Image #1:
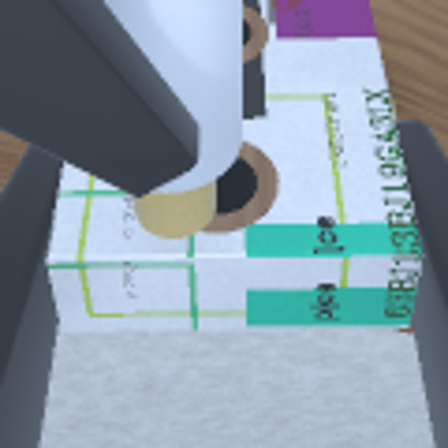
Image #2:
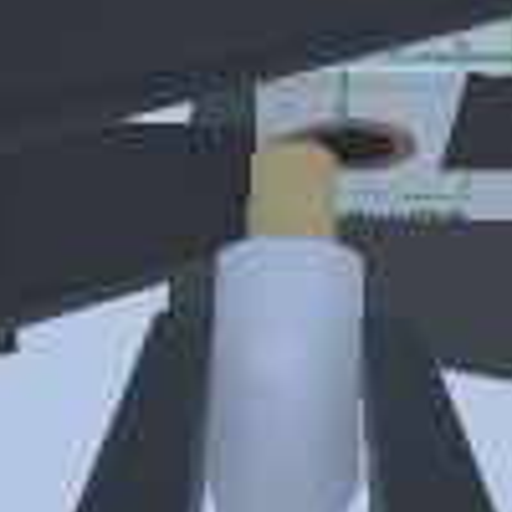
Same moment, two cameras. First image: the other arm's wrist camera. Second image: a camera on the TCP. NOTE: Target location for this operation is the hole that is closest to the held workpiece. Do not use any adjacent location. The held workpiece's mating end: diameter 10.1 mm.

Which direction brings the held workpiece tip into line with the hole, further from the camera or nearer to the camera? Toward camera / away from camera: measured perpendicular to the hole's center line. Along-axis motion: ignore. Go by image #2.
further
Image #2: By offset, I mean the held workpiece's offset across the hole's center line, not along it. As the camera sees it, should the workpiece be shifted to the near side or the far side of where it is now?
the far side
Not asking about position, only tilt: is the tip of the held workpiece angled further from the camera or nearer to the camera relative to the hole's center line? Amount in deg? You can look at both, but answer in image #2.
0 degrees
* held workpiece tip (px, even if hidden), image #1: (176, 212)
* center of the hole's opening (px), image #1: (216, 182)
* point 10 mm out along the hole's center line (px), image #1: (215, 129)
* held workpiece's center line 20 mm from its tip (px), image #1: (167, 98)
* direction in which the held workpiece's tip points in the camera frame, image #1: [0.01, 0.78, 0.63]
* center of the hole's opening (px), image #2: (351, 146)
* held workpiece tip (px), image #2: (294, 148)
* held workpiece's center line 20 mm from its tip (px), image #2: (288, 312)
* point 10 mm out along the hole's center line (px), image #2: (351, 223)
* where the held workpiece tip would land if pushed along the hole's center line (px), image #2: (295, 128)
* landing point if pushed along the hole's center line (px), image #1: (177, 225)
